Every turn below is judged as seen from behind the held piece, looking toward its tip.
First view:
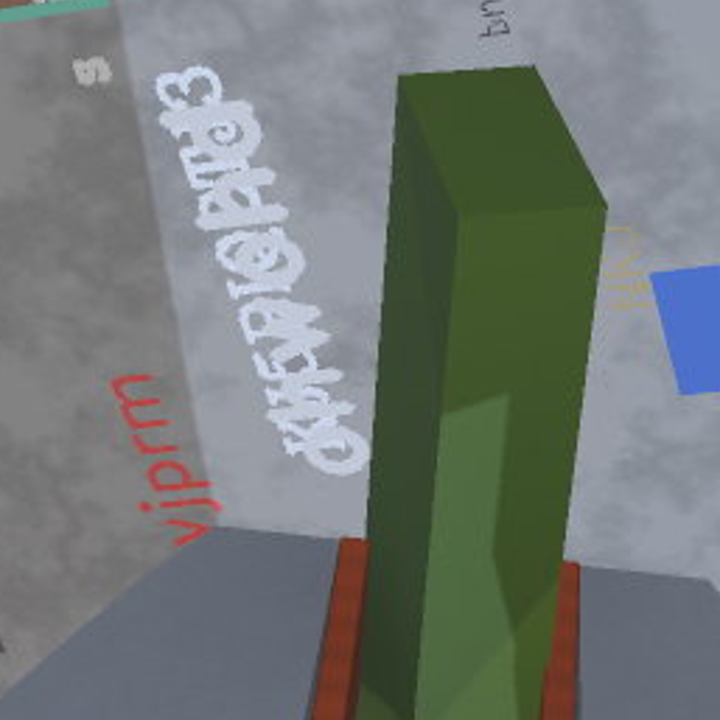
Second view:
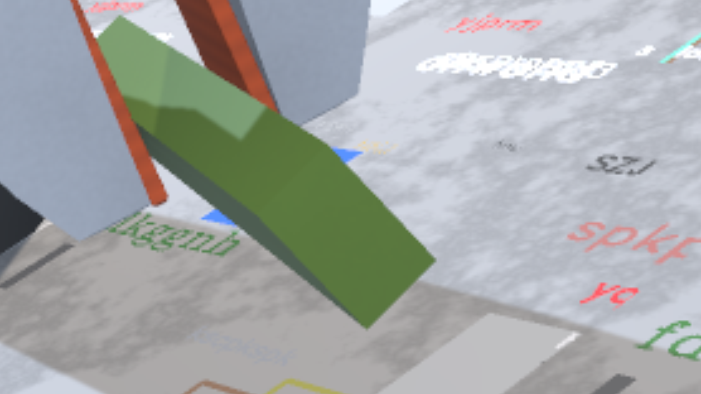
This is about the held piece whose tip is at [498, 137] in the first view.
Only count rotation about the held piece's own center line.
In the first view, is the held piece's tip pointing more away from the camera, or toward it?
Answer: Toward

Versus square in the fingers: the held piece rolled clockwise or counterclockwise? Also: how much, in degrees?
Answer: 18.3° clockwise
